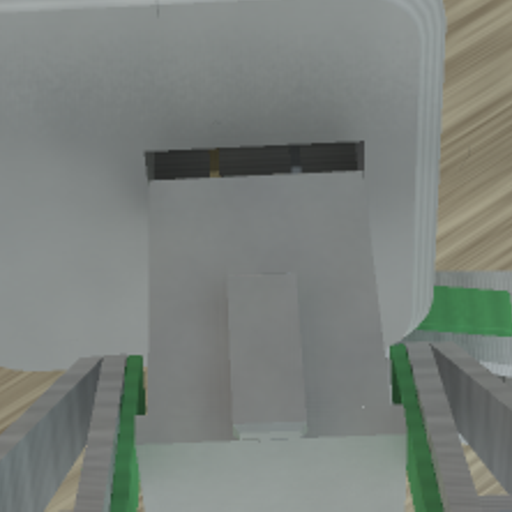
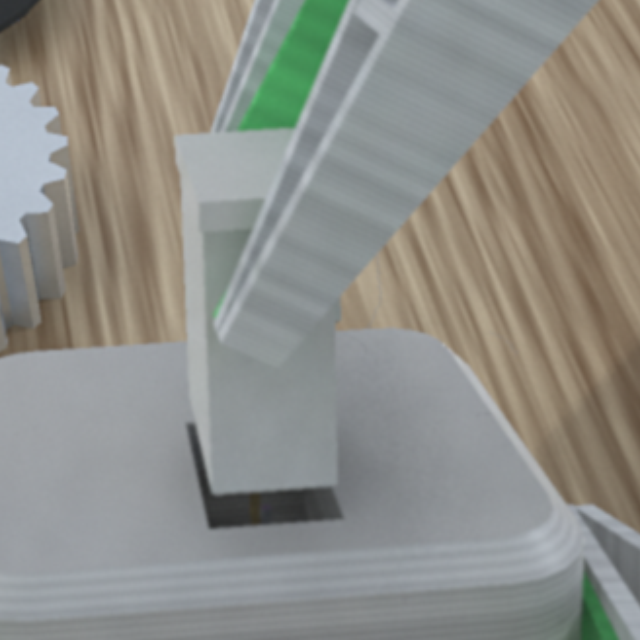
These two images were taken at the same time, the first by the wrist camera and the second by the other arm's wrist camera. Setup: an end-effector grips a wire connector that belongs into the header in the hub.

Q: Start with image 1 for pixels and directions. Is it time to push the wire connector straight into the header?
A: Yes. It's lined up and straight, so push it straight in.
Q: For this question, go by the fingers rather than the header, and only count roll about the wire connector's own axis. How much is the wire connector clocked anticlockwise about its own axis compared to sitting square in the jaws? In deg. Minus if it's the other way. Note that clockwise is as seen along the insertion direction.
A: 0
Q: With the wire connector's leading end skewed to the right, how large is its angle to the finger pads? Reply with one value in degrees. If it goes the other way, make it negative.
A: 0
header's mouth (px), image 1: (256, 188)
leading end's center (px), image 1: (257, 211)
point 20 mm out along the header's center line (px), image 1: (270, 434)
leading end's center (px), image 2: (258, 441)
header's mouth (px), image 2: (259, 467)
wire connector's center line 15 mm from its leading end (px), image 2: (252, 245)
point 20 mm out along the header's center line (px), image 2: (251, 205)
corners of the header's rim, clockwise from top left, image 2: (185, 423), (302, 415), (344, 519), (208, 529)
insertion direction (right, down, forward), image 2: [0.05, 0.97, 0.22]
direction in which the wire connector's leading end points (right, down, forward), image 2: [0.05, 0.97, 0.22]
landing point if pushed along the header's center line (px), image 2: (259, 467)
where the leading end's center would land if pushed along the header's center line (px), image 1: (256, 188)
